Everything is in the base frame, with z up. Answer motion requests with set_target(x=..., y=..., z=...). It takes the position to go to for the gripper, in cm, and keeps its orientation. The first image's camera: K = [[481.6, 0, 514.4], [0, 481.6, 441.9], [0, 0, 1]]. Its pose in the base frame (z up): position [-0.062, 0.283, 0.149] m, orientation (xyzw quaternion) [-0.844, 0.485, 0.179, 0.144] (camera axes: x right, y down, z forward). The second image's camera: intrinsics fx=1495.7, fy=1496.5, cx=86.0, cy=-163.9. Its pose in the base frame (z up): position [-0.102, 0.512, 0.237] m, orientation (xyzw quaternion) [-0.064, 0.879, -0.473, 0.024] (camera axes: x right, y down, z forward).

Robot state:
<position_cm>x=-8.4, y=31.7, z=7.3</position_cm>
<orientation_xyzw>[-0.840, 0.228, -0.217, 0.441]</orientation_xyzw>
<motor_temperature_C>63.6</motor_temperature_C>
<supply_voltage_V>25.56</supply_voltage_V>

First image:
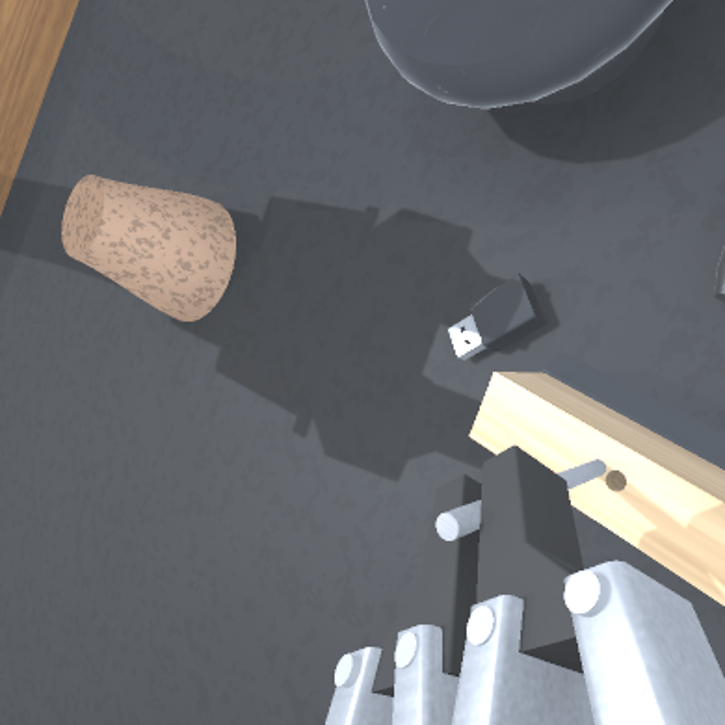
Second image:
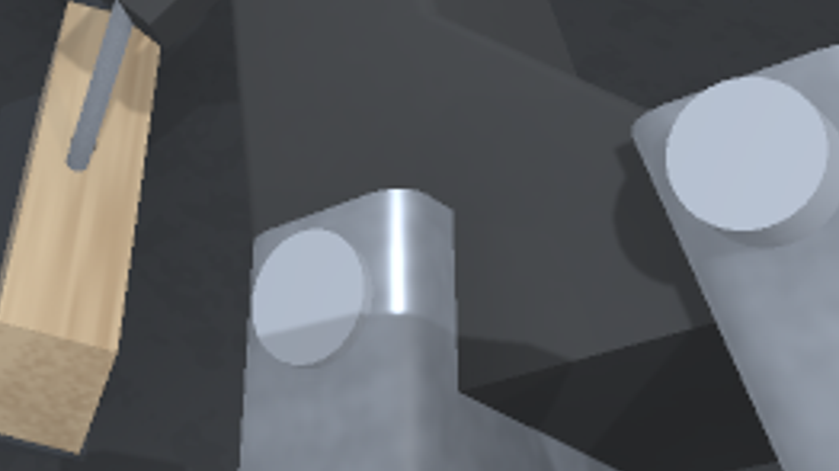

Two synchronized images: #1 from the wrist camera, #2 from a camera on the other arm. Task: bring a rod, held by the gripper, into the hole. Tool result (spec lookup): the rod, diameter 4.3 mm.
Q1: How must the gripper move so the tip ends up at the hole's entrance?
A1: set_target(x=-8.5, y=31.2, z=7.3)
